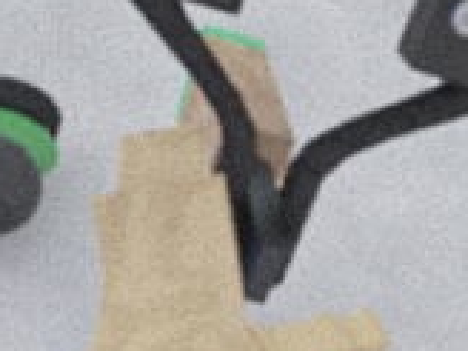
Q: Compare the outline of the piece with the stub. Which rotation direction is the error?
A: Counterclockwise
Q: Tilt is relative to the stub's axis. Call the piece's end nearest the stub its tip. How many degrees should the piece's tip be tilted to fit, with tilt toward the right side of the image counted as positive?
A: -2.5°
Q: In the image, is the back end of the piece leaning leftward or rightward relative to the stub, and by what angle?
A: Leftward, 2.5°
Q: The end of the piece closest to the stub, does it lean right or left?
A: It leans right.
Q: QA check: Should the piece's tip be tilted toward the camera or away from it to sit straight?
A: The tip should be tilted 3.6° away from the camera.
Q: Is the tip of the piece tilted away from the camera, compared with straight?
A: No
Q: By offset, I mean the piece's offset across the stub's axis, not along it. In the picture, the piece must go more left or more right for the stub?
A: More right
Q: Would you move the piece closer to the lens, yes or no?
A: No
